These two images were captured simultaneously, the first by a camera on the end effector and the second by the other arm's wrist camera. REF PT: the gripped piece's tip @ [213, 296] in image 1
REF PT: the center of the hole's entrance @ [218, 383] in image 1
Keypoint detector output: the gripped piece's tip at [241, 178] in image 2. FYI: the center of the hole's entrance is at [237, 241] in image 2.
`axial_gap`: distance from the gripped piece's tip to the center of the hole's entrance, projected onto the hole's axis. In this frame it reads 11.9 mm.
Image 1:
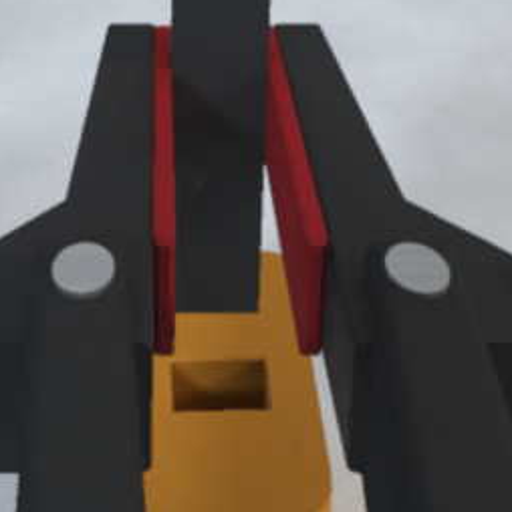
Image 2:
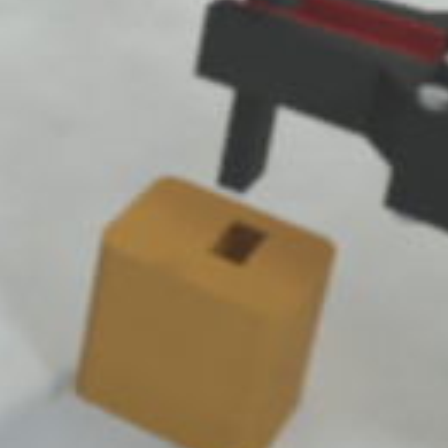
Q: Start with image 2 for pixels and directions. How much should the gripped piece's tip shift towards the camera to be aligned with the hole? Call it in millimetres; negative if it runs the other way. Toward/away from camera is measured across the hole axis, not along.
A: 0.4

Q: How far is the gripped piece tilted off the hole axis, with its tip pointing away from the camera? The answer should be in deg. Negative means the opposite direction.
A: -3

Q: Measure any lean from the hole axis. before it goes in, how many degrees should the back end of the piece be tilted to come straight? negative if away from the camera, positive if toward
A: +3°
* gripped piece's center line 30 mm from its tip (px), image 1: [217, 80]
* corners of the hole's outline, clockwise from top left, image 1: [169, 359], [263, 357], [269, 407], [169, 410]
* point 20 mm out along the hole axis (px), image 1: [212, 255]
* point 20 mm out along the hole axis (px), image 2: [260, 140]
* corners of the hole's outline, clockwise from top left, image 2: [234, 219], [268, 233], [241, 265], [206, 250]
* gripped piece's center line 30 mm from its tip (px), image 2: [273, 14]
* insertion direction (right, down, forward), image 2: [-0.15, 0.92, 0.37]
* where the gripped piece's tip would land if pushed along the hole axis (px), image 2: [228, 238]
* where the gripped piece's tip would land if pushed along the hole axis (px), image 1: [216, 369]
